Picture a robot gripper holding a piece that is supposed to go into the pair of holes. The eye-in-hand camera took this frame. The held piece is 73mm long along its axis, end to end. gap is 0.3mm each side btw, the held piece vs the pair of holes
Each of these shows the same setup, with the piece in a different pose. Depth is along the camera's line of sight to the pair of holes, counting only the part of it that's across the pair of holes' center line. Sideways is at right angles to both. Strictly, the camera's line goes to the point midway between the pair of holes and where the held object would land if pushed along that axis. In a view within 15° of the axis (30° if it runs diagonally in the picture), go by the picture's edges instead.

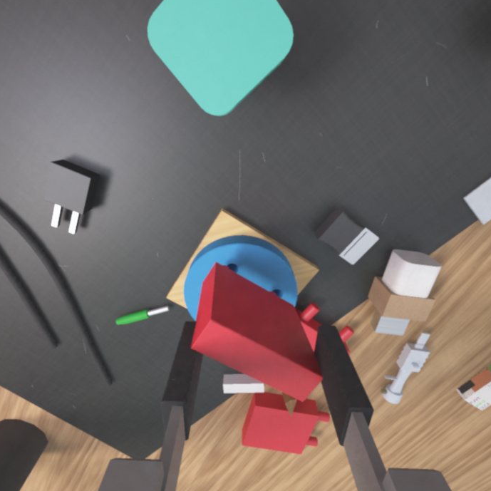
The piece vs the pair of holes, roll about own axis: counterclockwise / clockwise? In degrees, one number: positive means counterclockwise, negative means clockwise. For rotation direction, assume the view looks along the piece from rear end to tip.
+0.2
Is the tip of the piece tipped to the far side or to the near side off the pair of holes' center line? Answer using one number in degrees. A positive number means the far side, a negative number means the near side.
+4.4
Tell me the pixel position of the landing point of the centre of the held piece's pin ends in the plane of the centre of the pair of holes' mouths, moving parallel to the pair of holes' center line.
(247, 278)

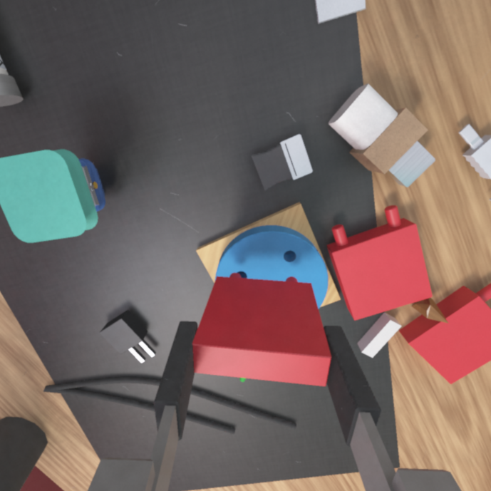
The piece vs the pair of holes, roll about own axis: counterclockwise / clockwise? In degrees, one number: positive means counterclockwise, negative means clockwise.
-27.3
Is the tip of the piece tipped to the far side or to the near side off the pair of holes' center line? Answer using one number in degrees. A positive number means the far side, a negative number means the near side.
-1.6
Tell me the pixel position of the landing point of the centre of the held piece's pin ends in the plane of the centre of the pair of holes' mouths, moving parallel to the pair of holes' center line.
(262, 271)

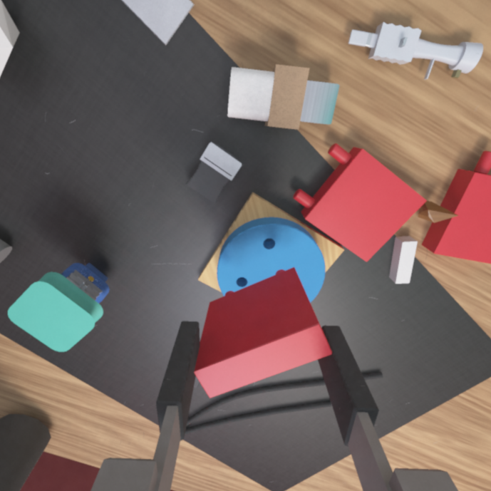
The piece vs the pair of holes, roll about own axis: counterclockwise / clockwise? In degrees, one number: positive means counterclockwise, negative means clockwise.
-33.3
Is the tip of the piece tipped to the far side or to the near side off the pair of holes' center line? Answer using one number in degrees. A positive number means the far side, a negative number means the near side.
+6.0
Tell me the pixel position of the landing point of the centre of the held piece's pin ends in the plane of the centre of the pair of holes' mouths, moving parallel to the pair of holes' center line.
(254, 269)

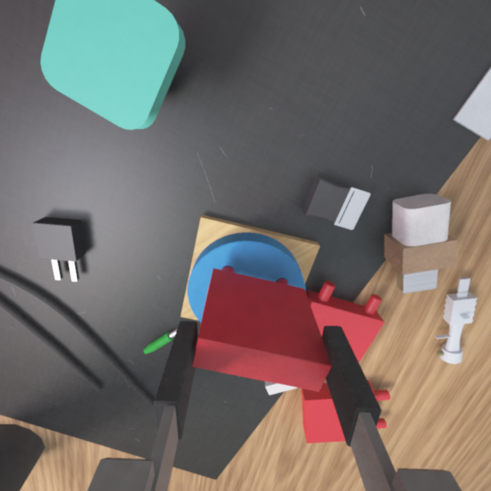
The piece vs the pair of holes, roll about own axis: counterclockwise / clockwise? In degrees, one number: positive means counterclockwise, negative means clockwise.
0.0
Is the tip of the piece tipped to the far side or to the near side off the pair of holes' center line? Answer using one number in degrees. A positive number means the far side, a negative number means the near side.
0.0
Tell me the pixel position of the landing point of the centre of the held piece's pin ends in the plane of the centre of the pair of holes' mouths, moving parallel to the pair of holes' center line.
(255, 277)

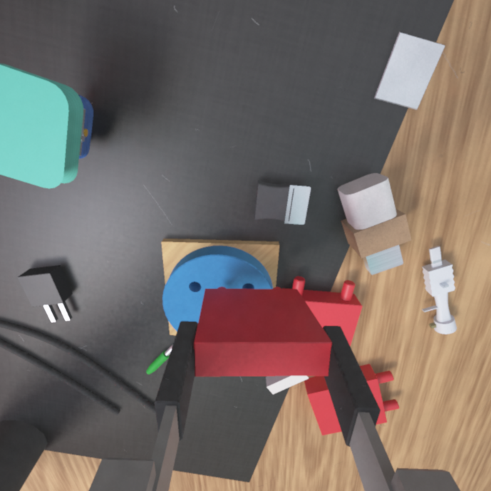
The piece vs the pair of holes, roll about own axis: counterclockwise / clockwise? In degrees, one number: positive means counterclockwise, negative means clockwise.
0.0
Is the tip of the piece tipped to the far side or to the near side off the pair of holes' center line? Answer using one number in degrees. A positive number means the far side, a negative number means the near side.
+11.1
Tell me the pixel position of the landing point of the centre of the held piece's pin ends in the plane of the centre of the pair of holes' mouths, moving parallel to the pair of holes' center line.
(249, 287)

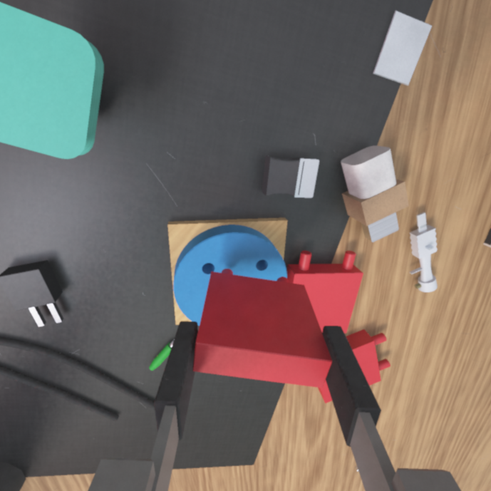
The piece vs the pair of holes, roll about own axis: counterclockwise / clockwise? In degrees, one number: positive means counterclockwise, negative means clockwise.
-7.5
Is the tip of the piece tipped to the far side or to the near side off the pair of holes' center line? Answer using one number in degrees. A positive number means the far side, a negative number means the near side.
+4.2
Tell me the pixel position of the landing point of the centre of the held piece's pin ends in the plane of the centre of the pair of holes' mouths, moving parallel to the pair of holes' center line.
(251, 270)

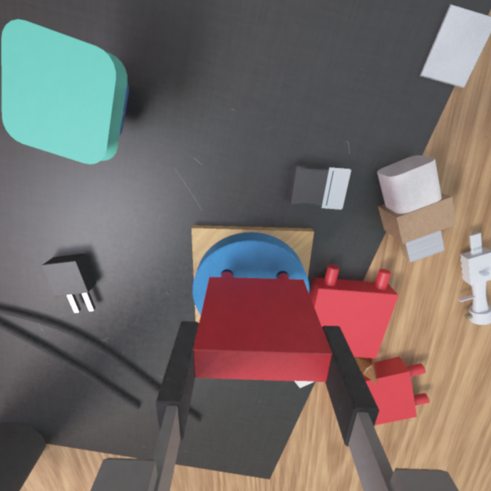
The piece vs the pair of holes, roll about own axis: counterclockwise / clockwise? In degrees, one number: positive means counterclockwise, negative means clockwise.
0.0
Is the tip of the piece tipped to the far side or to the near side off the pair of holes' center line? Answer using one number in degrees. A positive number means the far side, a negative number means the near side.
0.0
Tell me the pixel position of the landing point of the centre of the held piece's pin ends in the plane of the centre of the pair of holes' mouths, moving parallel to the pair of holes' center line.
(254, 275)

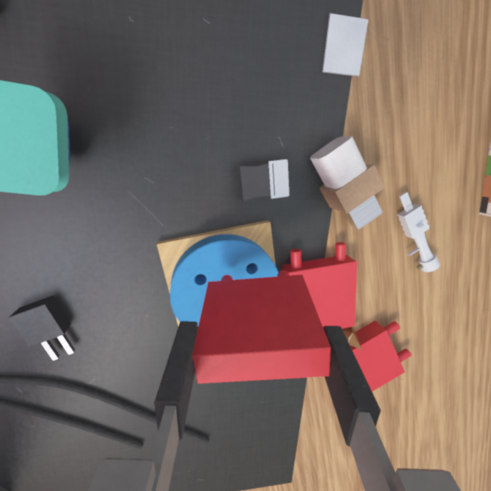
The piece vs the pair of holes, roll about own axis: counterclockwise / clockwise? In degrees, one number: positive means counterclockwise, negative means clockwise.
-2.8
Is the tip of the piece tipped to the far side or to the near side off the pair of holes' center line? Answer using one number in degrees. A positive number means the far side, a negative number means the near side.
-1.2
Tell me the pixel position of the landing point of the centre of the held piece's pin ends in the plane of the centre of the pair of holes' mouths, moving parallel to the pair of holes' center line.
(250, 268)
